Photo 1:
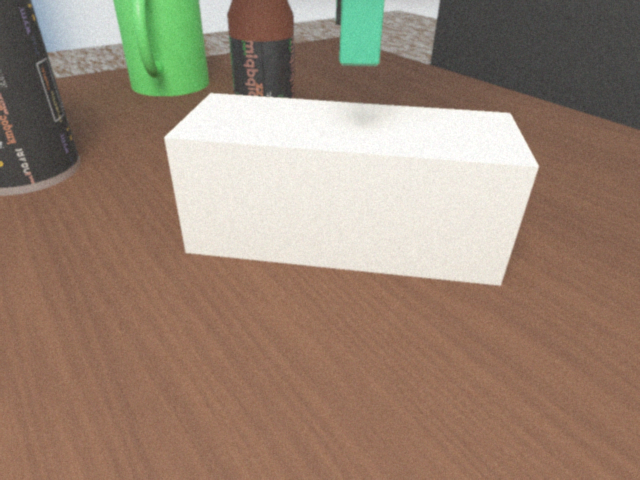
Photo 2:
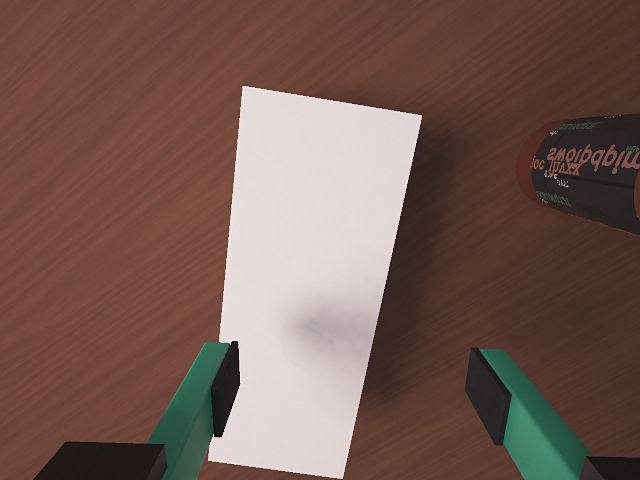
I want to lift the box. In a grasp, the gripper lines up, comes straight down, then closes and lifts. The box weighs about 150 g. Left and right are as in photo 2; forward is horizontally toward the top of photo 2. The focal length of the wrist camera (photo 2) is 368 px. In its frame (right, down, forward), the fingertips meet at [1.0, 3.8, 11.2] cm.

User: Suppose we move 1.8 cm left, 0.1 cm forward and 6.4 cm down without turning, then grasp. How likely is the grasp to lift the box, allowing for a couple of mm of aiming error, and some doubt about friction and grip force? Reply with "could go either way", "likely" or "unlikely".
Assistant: likely

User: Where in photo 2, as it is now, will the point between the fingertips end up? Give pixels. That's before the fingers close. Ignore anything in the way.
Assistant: [304, 282]

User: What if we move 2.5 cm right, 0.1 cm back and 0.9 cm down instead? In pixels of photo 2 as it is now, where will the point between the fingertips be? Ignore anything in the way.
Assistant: [426, 353]

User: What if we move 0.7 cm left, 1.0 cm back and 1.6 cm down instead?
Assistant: [328, 362]
